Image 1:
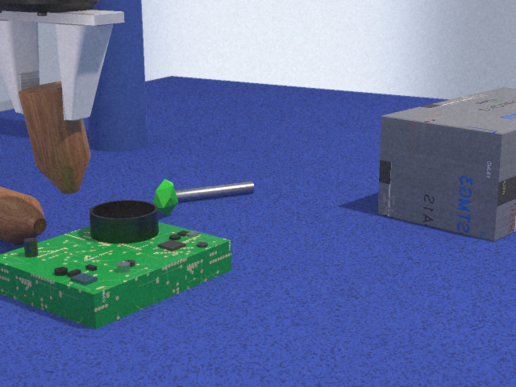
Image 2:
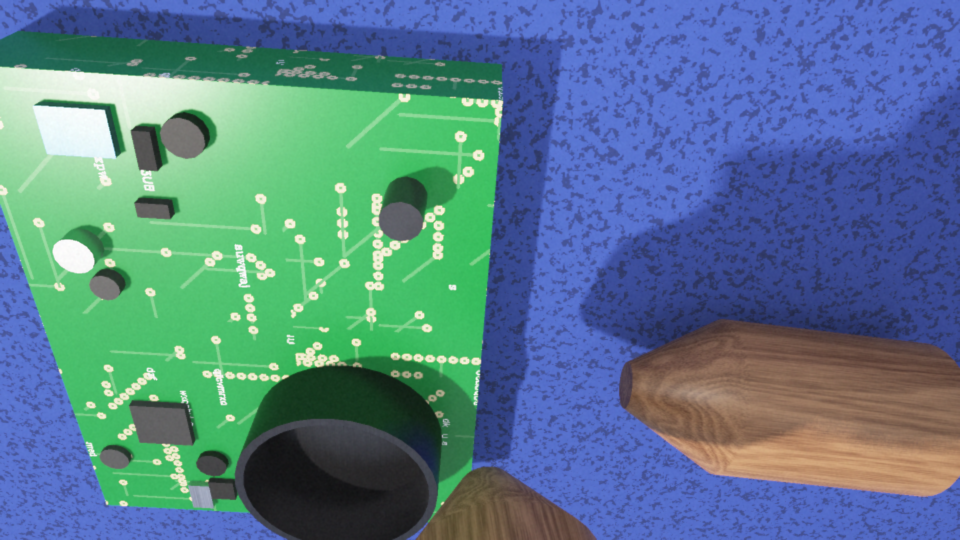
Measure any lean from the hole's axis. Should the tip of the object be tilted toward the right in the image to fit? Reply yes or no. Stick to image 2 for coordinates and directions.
yes

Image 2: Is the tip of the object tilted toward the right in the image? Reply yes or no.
no

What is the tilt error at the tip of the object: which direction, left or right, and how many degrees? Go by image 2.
Left, 6°

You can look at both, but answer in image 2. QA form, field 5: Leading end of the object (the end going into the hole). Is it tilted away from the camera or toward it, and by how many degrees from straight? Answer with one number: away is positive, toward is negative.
7°

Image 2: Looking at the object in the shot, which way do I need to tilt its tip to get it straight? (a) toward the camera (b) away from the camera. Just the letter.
a

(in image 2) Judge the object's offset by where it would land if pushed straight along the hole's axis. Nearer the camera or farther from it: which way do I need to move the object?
Farther from it.

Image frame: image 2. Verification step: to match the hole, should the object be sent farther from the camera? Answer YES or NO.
YES

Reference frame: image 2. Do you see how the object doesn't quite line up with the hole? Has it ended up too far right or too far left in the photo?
It's ended up too far right.

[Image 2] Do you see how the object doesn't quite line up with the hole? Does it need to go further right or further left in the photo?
It needs to go further left.
